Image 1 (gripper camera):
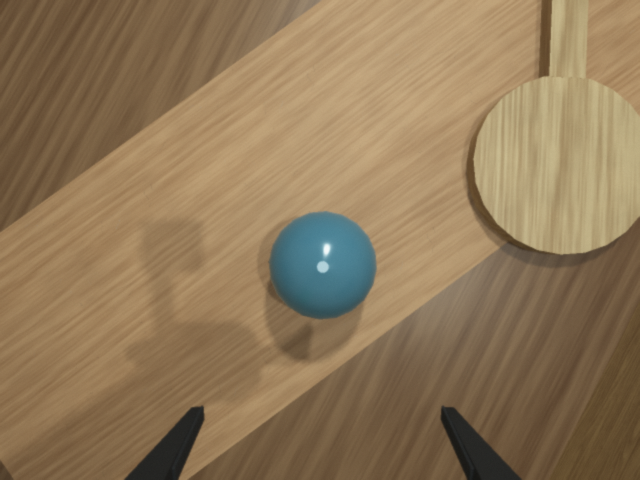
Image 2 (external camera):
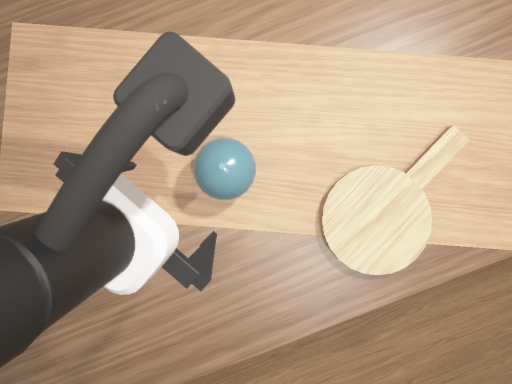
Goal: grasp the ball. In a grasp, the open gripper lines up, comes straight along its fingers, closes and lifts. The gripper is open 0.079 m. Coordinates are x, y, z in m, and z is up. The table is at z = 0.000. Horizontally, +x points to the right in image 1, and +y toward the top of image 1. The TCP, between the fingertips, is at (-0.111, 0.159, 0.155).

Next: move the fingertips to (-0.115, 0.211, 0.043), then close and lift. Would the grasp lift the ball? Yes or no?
Yes
